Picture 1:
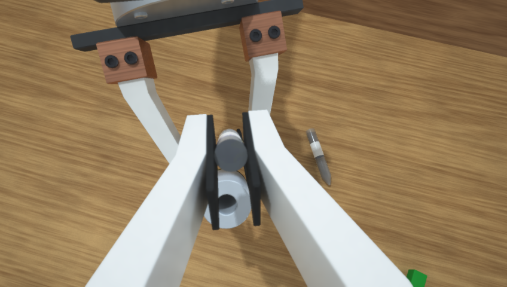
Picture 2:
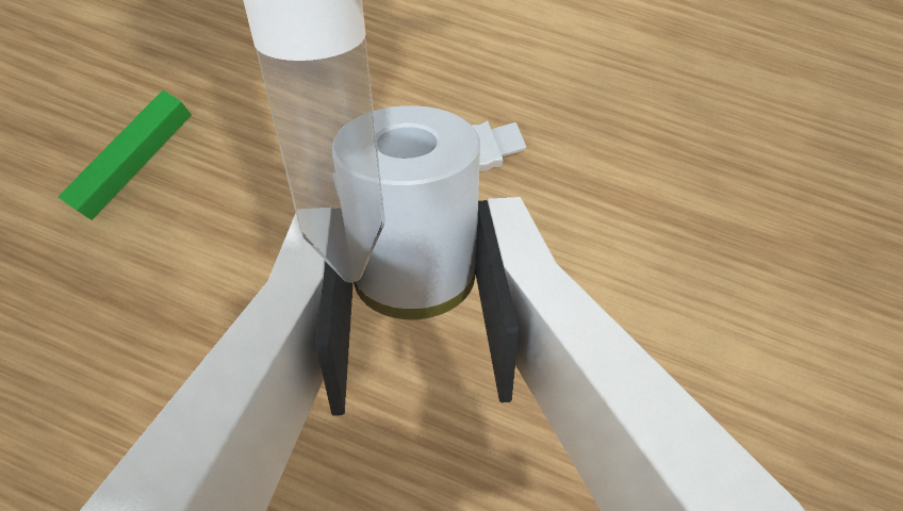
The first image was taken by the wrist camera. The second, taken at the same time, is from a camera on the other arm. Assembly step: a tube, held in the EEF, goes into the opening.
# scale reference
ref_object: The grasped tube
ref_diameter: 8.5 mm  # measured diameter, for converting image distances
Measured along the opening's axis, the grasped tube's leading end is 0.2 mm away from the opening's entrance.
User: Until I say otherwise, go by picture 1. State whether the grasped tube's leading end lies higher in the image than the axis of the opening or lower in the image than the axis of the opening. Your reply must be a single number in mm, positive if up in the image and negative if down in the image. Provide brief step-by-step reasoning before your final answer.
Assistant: Tip at [229, 137], opening at [226, 204]
Gap along the axis ≈ 0.2 mm
Pushed straight in, it lands at [229, 137]
Its miss has a component of 66.9 px up in the image
Scale that way ≈ 2.29 px/mm
Offset = 66.9 / 2.29 = 29.2 mm
Final answer: +29.2
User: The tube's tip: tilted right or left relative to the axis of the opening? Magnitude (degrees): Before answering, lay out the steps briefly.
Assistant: Tip at [229, 137]
50 mm back along its center line: [230, 153]
If it were straight, that would be at [230, 156]
The difference has a component of 0.3 px right
At about 3.74 px/mm, that's 0.3 / 3.74 = 0.1 mm
Its back end leans asin(0.1 / 50) = 0° that way
Final answer: 0 degrees
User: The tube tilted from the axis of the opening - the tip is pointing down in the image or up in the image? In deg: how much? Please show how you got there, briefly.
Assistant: Tip at [229, 137]
50 mm back along its center line: [230, 153]
If it were straight, that would be at [230, 156]
The difference has a component of 2.8 px up in the image
At about 3.69 px/mm, that's 2.8 / 3.69 = 0.8 mm
Its back end leans asin(0.8 / 50) = 1° that way, so its tip points down in the image
Final answer: 1 degree down
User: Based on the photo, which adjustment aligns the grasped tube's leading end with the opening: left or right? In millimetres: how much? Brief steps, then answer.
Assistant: Tip at [229, 137], opening at [226, 204]
Gap along the axis ≈ 0.2 mm
Pushed straight in, it lands at [229, 137]
Its miss has a component of 3.4 px right
Scale that way ≈ 2.34 px/mm
Offset = 3.4 / 2.34 = 1.5 mm
Final answer: 1.5 mm left
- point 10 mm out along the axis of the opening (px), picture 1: [226, 212]
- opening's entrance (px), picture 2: [406, 139]
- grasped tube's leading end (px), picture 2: [352, 275]
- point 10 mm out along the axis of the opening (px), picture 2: [402, 75]
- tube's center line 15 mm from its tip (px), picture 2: [332, 161]
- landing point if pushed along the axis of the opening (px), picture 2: [352, 276]
